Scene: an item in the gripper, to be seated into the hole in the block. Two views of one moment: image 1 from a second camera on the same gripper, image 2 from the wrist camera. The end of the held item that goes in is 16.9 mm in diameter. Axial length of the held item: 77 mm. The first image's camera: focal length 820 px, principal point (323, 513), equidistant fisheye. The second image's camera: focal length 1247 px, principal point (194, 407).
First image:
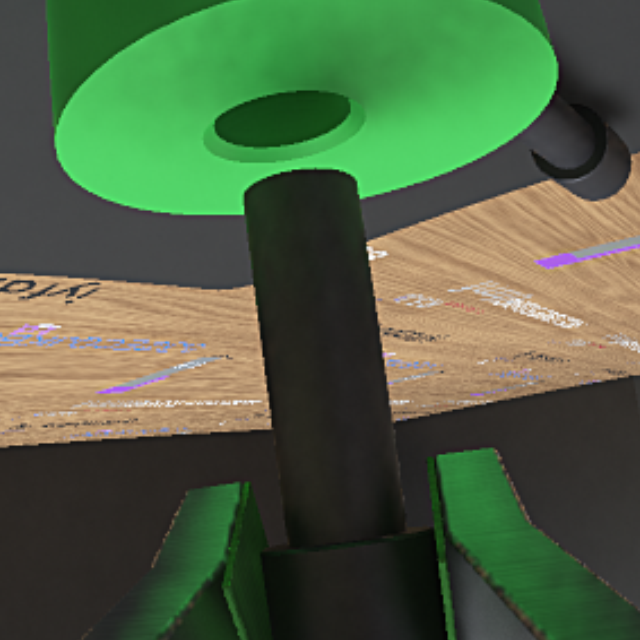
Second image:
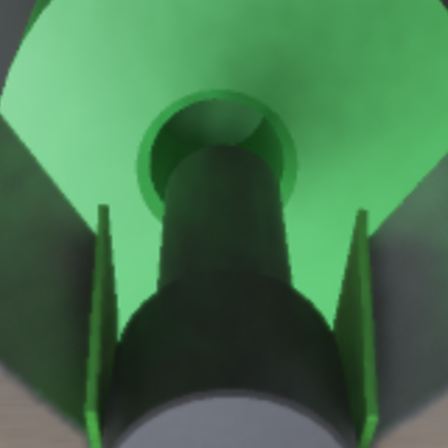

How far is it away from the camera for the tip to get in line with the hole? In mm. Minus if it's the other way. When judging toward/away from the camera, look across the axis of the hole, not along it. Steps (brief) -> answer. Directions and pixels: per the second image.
The second image: tip at (222, 201), hole at (216, 169)
The first image: tip at (300, 190), hole at (284, 129)
Let g be the gap along the axis, d the offset away from the second image's camera, and s the offset to the right in the second image
s ≈ 0.4 mm
In the second image it looks 4.5 mm out along the axis: 0.35 g + 0.94 d = 4.5
In the first image it looks 9.4 mm out along the axis: 0.9 g + 0.42 d - 0.1 s = 9.4
Solving: g = 10.0 mm, d = 1.1 mm
So: -1.1

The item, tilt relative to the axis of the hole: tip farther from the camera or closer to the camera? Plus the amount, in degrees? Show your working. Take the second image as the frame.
If it were straight, the item would be seen about 22° from end-on
It's seen about 21° from end-on
Its back end leans 22 - 21 = 1° closer to the camera, so its tip points farther from the camera
So: 1° farther

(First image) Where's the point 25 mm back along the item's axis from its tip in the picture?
(322, 354)

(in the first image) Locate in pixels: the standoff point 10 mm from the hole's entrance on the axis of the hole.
(295, 189)

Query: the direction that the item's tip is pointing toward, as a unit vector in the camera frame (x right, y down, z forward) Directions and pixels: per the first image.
[-0.13, -0.99, -0.02]

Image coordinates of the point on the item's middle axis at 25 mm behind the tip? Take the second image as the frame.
(224, 272)

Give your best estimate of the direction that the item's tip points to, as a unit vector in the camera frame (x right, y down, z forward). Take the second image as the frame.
[0.01, -0.51, 0.86]

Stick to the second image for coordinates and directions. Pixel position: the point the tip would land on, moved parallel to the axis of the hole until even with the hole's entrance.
(220, 176)

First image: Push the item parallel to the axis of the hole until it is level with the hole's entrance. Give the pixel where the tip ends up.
(289, 131)

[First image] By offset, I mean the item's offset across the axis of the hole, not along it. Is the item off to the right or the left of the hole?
It's off to the right.

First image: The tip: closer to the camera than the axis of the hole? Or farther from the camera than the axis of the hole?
farther

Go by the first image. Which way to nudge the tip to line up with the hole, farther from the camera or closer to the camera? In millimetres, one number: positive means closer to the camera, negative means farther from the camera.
1.0
